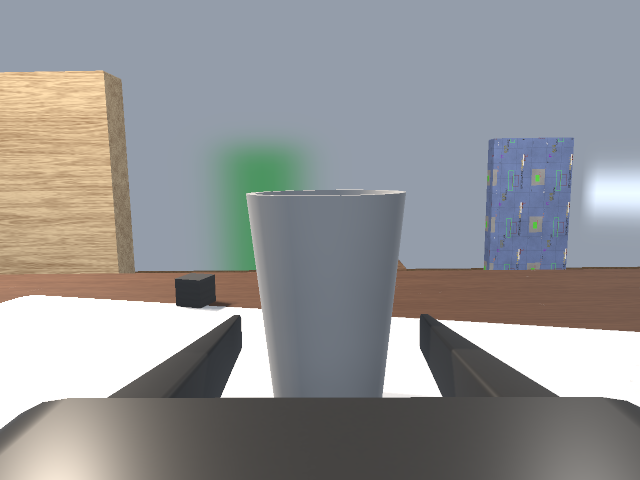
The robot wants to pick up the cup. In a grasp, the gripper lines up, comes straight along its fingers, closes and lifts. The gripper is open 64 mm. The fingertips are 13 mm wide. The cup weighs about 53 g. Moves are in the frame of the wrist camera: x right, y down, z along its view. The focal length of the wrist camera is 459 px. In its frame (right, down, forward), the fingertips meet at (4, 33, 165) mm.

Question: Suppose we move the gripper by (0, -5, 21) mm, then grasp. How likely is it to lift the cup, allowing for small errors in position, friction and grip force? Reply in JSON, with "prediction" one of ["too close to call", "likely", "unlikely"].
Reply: {"prediction": "likely"}
